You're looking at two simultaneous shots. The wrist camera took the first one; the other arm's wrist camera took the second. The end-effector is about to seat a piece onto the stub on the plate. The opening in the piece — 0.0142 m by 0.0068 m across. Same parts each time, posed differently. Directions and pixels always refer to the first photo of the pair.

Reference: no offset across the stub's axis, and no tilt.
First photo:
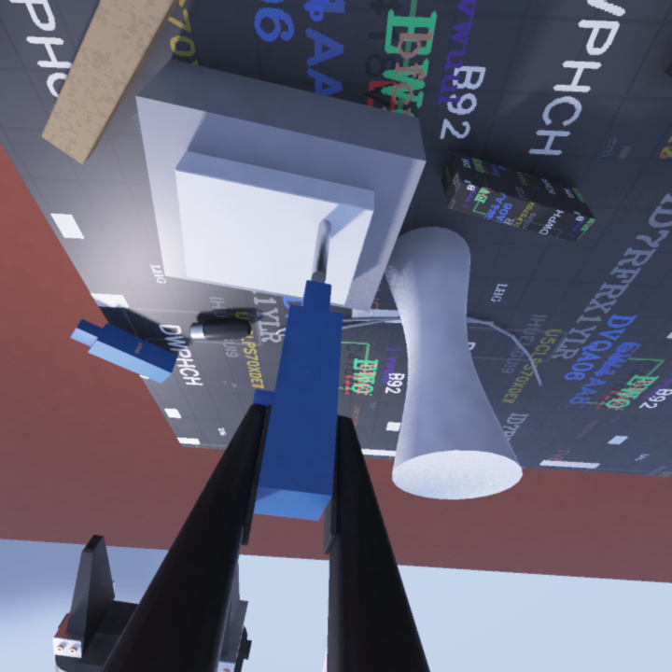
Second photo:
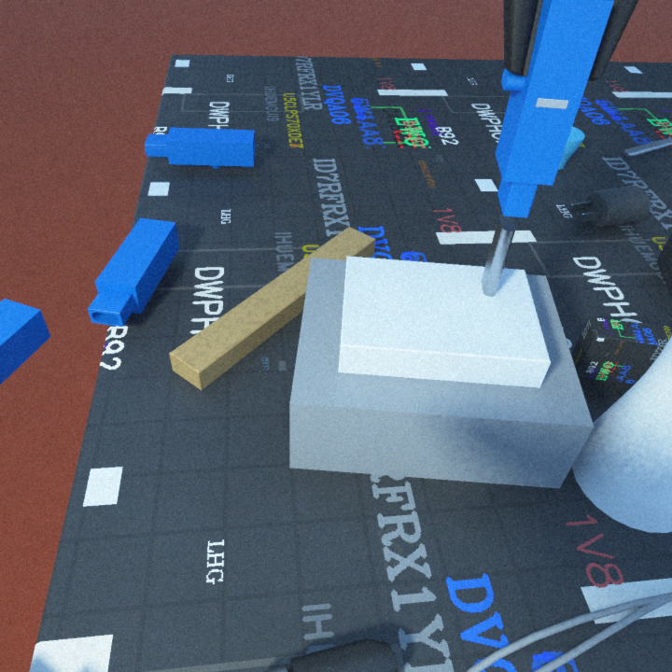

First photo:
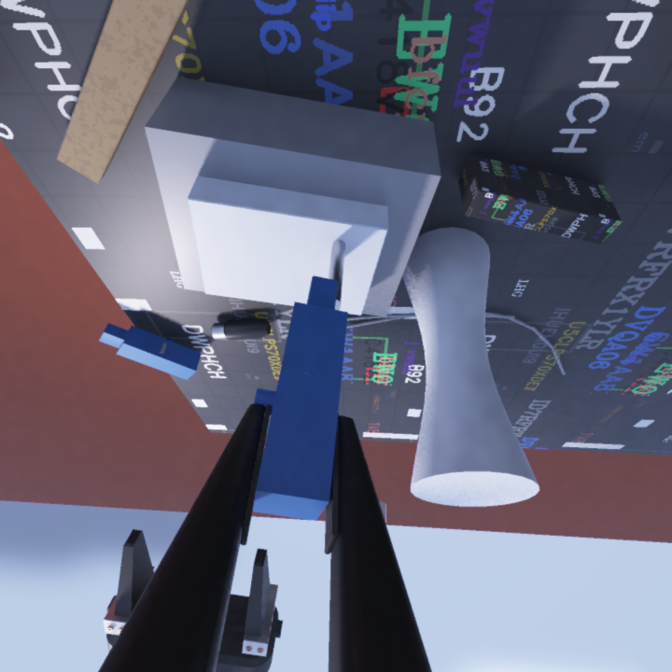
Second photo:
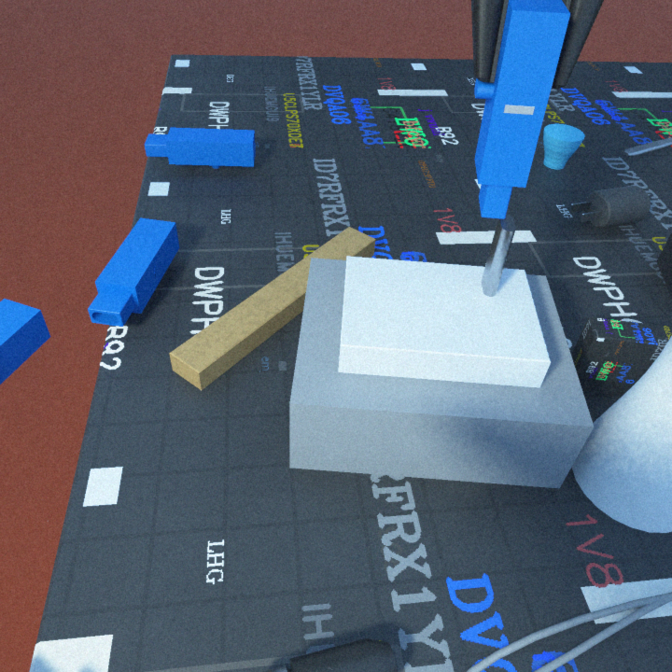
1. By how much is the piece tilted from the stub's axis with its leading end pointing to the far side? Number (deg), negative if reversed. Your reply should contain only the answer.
1
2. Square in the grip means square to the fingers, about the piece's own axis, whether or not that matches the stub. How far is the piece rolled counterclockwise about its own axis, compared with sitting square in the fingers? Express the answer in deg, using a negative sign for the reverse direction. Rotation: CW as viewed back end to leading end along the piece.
0
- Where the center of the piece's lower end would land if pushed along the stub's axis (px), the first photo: (321, 291)
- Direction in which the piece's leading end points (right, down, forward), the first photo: [0.09, -0.80, 0.60]

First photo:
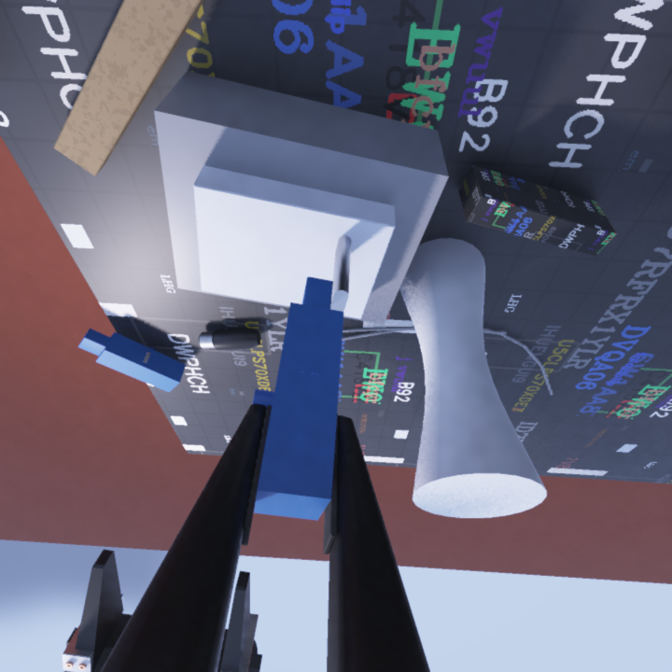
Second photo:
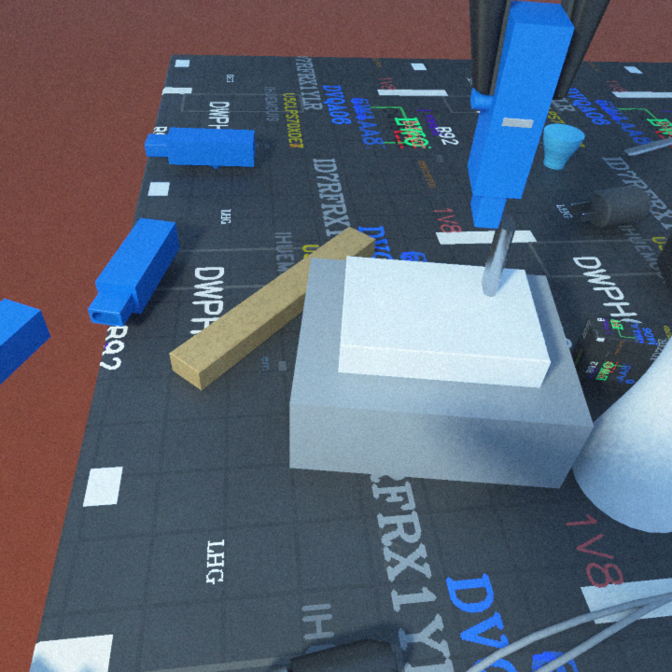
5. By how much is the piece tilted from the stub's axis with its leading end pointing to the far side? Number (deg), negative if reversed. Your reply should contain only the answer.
-2
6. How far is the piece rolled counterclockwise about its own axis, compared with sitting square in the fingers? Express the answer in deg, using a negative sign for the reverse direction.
0
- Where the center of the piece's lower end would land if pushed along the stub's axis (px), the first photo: (316, 292)
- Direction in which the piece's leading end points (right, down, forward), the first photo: [0.06, -0.79, 0.61]

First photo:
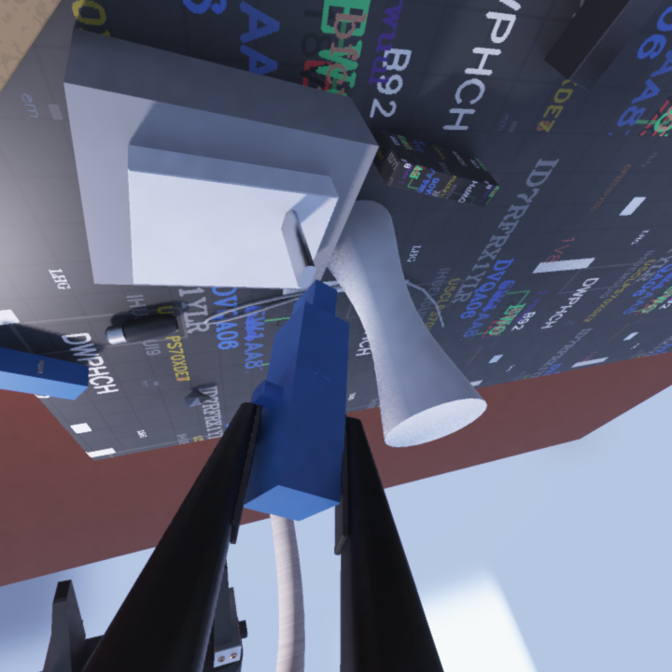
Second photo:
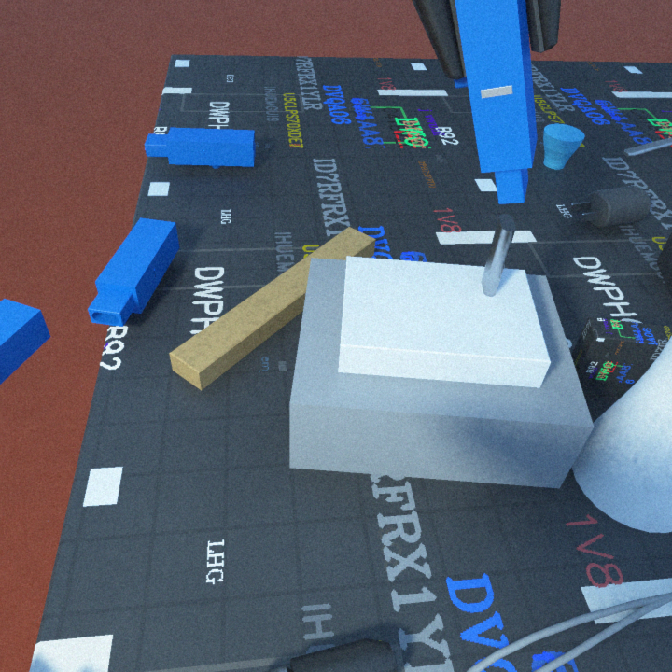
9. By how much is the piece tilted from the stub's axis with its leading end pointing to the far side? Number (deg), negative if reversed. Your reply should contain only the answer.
10
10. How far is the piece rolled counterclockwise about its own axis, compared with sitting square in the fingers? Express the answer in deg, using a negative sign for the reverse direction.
-23
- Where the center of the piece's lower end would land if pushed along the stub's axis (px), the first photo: (307, 273)
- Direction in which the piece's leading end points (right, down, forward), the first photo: [0.05, -0.76, 0.64]

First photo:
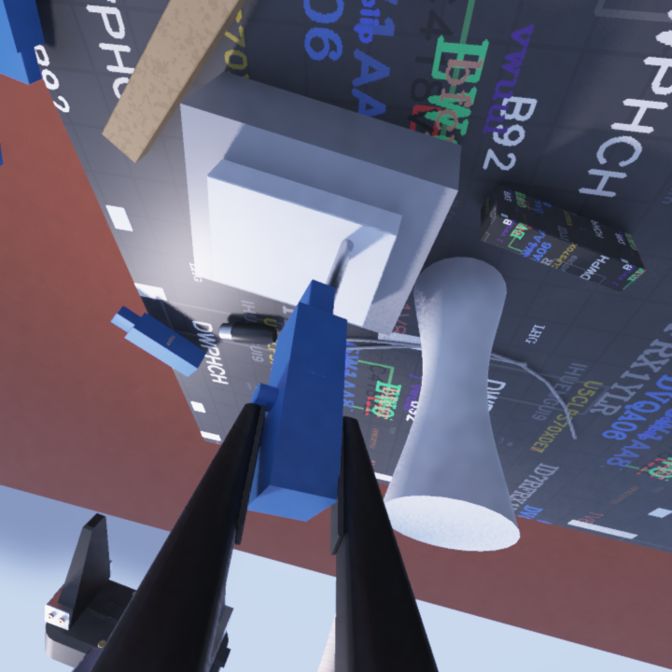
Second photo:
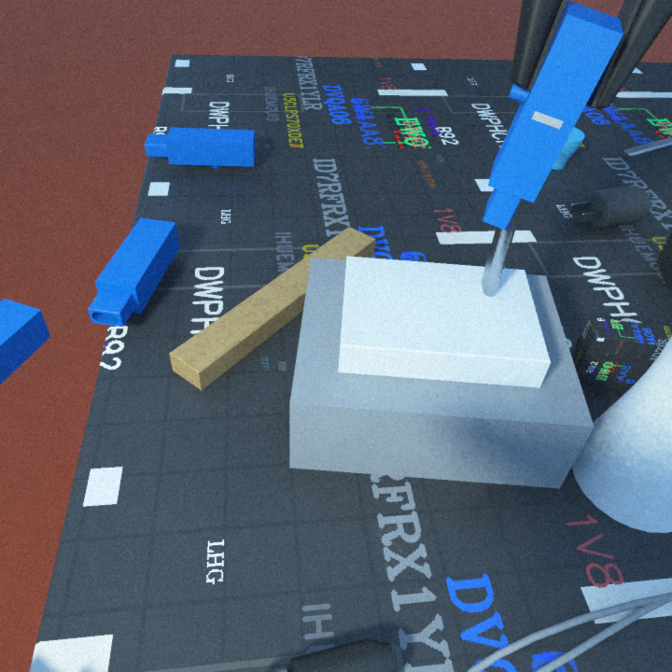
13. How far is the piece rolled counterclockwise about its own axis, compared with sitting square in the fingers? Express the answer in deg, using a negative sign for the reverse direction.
-14
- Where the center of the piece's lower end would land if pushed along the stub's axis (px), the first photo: (316, 295)
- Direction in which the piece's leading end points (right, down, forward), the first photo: [0.05, -0.76, 0.64]

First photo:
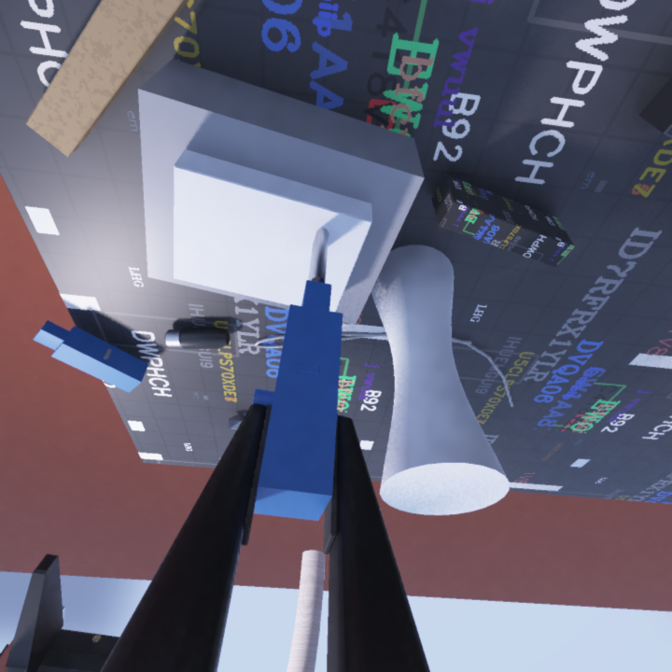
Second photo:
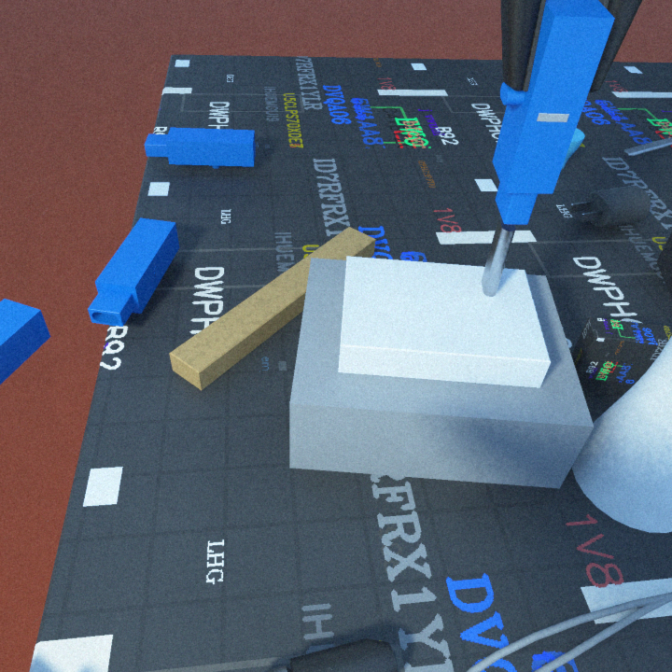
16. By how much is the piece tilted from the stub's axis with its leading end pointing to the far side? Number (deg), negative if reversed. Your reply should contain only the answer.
-3
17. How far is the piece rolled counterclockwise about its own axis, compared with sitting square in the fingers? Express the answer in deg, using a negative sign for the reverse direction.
0
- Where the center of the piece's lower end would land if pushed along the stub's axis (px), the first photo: (316, 289)
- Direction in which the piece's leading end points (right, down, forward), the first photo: [0.05, -0.76, 0.64]
